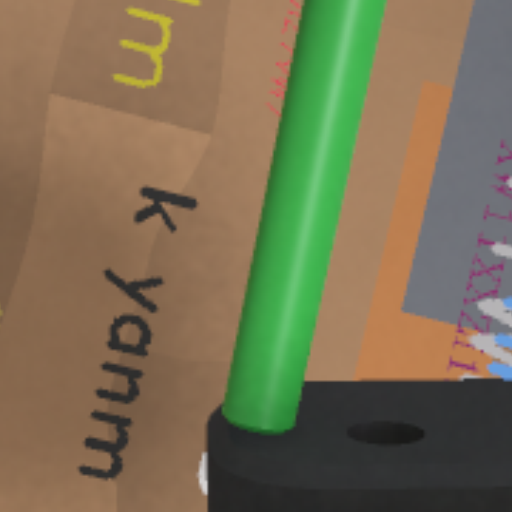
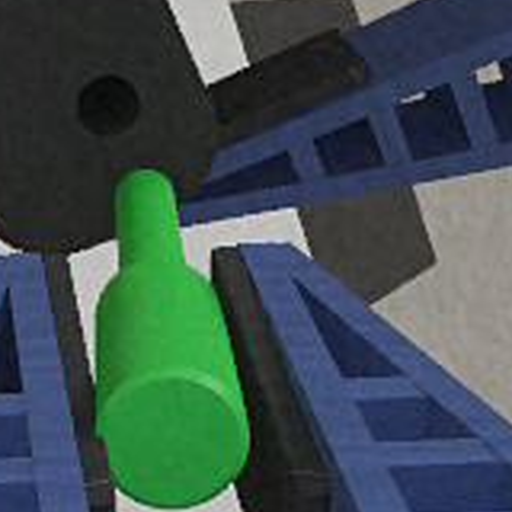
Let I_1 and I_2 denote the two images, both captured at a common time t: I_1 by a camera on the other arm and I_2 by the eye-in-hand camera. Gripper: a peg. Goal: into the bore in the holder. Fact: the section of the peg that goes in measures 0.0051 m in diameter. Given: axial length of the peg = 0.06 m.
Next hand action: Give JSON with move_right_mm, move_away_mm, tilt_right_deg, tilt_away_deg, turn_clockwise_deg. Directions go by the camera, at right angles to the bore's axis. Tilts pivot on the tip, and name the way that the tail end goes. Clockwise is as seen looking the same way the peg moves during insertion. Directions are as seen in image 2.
{"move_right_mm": -0.7, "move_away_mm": -8.8, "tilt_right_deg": 2, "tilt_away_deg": 11, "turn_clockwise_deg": 0}
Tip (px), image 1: [256, 424]
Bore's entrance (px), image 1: [385, 432]
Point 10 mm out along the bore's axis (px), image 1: [392, 286]
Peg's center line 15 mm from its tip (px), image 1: [302, 202]
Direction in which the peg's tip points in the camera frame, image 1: [-0.19, 0.89, 0.41]
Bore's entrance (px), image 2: [108, 105]
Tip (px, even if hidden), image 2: [144, 196]
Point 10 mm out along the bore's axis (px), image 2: [121, 149]
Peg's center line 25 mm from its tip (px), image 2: [153, 274]
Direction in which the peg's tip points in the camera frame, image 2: [0.09, -0.32, 0.94]
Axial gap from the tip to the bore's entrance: 0.6 mm
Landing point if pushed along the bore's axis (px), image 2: [143, 194]
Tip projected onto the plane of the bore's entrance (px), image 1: [256, 432]
